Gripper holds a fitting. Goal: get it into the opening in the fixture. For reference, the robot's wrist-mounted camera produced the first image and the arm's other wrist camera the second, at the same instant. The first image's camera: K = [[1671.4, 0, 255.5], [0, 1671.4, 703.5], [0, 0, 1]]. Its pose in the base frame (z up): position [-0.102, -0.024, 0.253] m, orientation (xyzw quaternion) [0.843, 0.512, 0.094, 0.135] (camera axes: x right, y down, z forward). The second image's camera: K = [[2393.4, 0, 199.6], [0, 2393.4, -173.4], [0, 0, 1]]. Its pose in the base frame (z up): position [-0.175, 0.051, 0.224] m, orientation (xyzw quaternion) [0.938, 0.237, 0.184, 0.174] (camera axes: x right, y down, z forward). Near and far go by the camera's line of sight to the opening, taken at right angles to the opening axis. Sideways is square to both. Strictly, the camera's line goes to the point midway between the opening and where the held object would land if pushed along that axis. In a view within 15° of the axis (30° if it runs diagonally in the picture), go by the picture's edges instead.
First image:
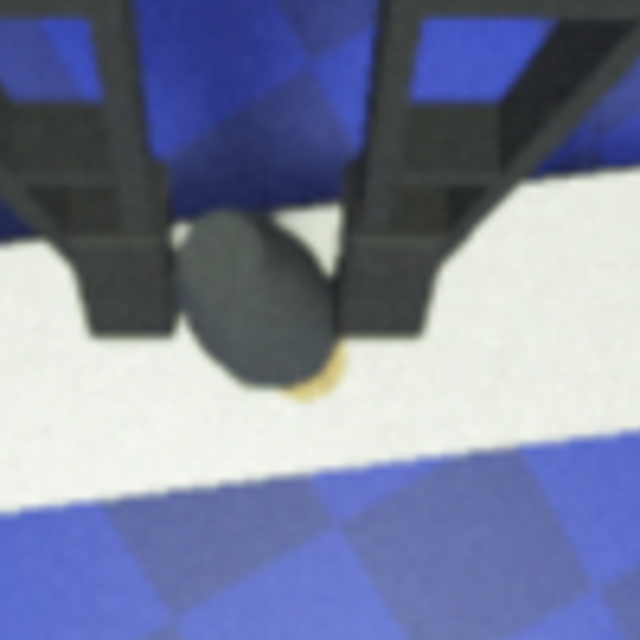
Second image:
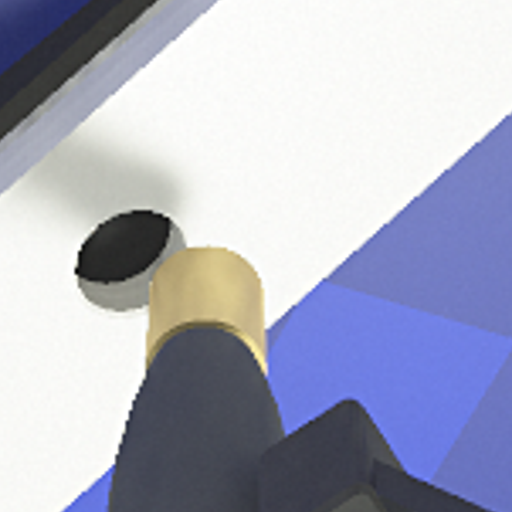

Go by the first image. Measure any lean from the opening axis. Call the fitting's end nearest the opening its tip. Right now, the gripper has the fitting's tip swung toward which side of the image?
Right
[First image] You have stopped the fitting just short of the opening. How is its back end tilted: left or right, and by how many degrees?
Left, 13°
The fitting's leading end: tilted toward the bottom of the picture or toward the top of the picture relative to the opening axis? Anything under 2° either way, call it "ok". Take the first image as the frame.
down
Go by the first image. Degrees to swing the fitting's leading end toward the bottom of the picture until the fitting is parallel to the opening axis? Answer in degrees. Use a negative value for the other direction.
-14
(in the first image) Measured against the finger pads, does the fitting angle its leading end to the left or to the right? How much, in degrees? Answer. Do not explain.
8° right
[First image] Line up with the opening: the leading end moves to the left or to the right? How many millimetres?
4.0 mm left
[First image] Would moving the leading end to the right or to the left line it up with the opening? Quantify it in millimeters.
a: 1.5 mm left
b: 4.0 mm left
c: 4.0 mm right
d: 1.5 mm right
b
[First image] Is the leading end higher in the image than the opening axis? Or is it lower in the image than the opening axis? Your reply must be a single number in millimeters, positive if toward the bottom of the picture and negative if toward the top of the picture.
0.4
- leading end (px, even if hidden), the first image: x=305, y=359
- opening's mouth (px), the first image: x=261, y=346
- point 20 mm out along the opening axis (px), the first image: x=279, y=368
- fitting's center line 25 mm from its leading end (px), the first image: x=275, y=323
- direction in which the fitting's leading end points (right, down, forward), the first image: [0.14, -0.07, 0.99]
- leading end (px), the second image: x=206, y=294
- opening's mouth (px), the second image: x=132, y=264
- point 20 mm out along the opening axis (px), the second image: x=208, y=399
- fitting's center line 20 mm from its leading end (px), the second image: x=204, y=425
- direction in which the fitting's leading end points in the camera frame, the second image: [0.01, -0.30, 0.95]
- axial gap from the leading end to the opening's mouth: 8.8 mm
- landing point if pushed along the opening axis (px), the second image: x=173, y=238
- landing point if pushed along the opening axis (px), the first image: x=296, y=350
